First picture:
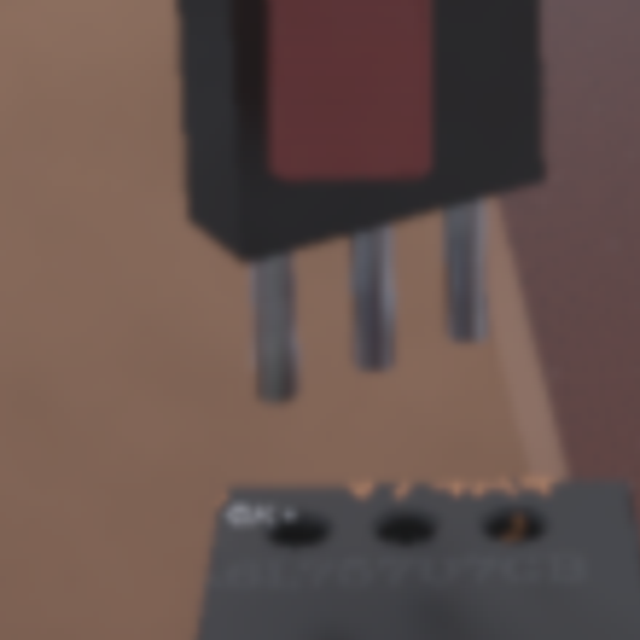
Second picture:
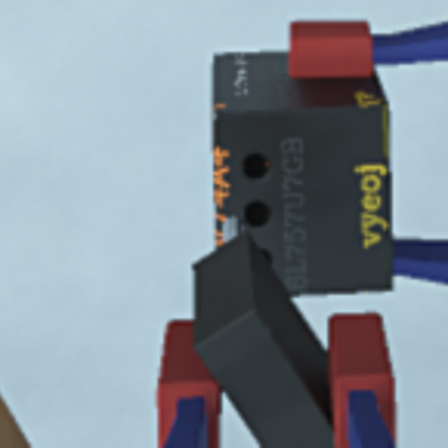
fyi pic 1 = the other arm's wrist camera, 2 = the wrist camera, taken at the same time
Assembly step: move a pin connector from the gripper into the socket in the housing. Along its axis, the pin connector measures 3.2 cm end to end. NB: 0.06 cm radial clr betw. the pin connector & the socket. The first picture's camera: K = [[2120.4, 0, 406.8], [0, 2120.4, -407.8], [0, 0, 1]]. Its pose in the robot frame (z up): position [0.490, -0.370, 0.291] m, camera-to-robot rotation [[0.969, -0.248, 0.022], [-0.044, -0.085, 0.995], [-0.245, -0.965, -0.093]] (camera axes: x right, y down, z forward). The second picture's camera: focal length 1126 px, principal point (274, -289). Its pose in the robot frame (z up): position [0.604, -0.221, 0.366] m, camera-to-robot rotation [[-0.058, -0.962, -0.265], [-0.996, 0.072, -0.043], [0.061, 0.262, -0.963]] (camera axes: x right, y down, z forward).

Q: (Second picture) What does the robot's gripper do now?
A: Turn the pin connector 30.4° clockwise, as seen from its rear end. Shift the pin connector 2 mm toward the camera. Then guide it straight in.
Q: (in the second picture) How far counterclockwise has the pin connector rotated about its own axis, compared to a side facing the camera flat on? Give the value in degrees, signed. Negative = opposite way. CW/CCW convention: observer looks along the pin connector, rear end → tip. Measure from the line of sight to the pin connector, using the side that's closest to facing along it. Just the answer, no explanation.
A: 25.4
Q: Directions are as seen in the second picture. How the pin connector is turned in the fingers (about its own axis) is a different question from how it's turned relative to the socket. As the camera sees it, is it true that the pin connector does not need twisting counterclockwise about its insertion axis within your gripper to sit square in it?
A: Yes
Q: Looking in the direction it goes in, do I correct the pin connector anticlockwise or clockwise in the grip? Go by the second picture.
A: clockwise
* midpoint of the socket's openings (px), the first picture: (406, 526)
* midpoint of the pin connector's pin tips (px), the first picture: (375, 363)
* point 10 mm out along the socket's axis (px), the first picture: (403, 396)
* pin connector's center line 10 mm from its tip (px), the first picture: (370, 232)
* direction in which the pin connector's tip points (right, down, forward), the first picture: [0.03, 0.99, 0.12]
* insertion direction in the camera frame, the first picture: [0.02, 1.00, 0.09]
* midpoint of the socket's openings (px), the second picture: (257, 215)
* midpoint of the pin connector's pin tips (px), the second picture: (260, 269)
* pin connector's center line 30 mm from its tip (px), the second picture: (276, 398)
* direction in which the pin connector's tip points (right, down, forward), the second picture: [-0.08, -0.05, 1.00]
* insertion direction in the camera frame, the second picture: [-0.05, -0.04, 1.00]
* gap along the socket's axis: 13 mm
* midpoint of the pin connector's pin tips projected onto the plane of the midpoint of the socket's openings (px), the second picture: (258, 227)
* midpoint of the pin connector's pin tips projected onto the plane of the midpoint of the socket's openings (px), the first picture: (378, 527)
